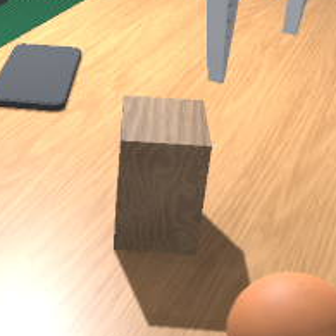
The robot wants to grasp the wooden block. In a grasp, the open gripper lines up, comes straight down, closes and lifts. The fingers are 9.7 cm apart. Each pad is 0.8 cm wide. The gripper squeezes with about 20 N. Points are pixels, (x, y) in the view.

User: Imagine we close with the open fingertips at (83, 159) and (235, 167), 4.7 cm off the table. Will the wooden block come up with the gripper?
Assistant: Yes
